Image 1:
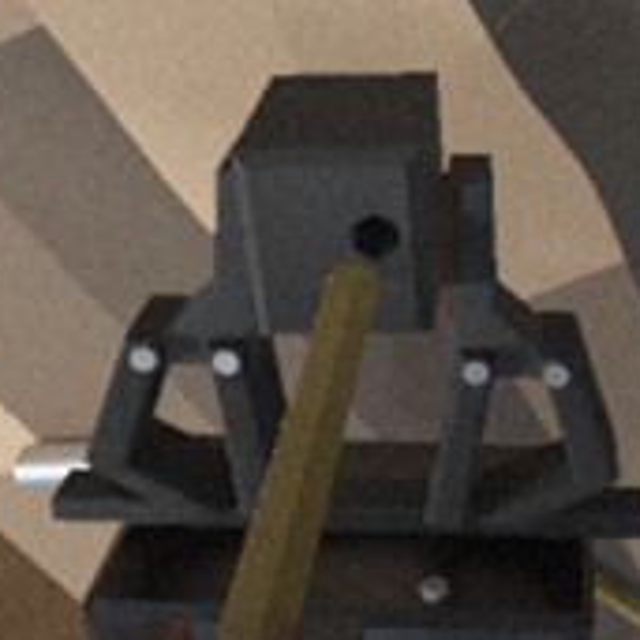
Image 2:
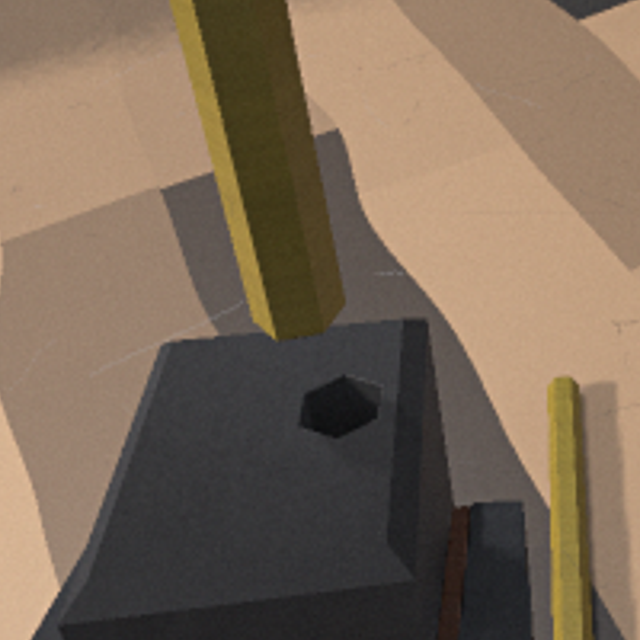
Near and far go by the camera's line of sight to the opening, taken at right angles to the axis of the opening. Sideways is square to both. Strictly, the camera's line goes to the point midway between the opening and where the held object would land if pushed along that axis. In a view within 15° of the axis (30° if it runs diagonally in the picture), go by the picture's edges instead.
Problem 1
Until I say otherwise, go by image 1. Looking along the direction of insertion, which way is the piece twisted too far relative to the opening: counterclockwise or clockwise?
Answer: clockwise
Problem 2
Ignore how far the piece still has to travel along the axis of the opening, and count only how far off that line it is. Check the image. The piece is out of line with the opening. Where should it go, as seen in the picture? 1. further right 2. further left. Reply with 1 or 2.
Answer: 1
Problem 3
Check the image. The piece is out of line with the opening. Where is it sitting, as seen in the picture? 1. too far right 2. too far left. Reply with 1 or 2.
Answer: 2
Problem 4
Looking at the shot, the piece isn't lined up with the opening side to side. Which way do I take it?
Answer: Right
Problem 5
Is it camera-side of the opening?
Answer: No.
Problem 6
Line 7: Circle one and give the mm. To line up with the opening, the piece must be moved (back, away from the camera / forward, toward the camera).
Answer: Forward, toward the camera, 1.2 mm
